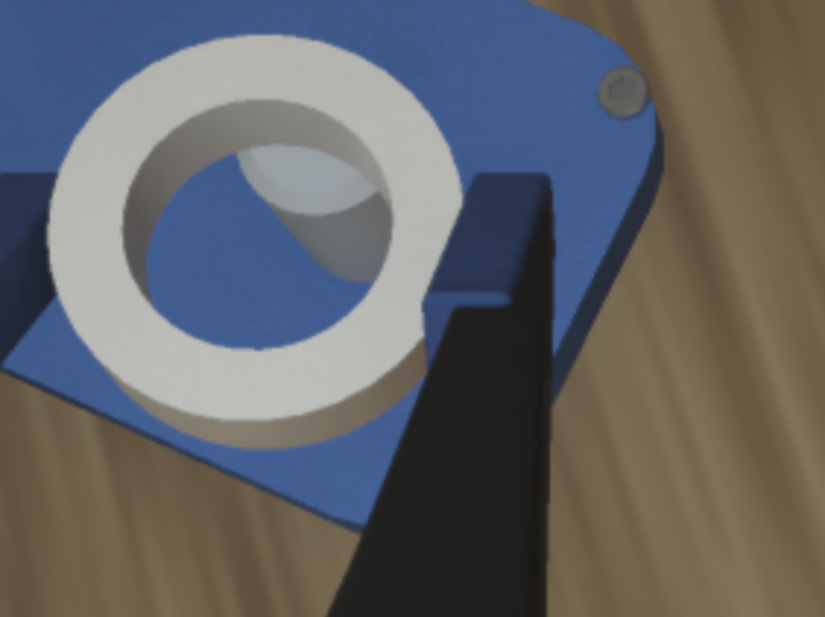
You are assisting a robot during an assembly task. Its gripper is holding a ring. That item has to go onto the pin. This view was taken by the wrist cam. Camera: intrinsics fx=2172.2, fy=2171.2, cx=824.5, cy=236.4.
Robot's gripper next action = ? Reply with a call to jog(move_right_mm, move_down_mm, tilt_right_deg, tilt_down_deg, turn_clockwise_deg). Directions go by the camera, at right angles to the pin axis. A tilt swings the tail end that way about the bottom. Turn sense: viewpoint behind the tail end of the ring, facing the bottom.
jog(0.1, -15.4, -9, -1, 0)
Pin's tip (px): (317, 127)
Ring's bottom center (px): (275, 262)
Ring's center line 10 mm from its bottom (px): (259, 225)
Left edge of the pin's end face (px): (248, 128)
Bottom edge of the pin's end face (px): (312, 192)
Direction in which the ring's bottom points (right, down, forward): [-0.12, 0.30, 0.95]
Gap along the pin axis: 8.6 mm
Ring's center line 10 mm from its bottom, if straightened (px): (240, 223)
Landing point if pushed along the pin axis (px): (303, 292)
